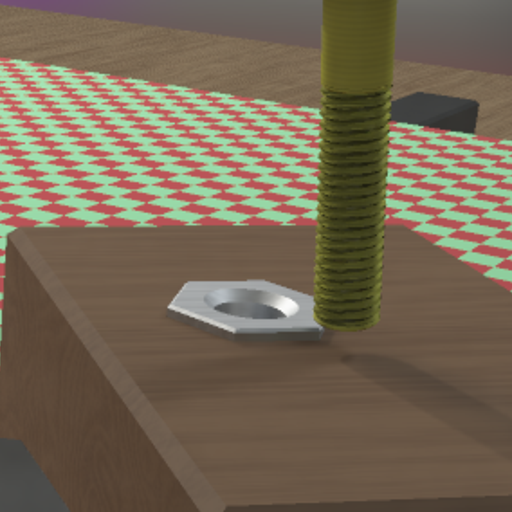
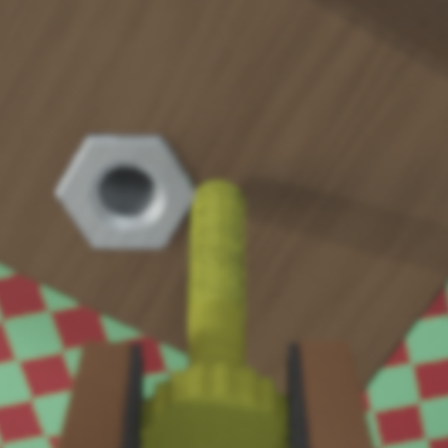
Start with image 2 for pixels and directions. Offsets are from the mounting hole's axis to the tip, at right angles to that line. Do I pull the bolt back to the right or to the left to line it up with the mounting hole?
left
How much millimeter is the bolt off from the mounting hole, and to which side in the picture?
14.1 mm to the right
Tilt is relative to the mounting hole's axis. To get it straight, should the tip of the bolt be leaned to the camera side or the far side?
Lean it 9° to the far side.
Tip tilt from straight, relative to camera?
9° toward the camera.
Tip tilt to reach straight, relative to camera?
9° away from the camera.
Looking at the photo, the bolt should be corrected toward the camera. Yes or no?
No
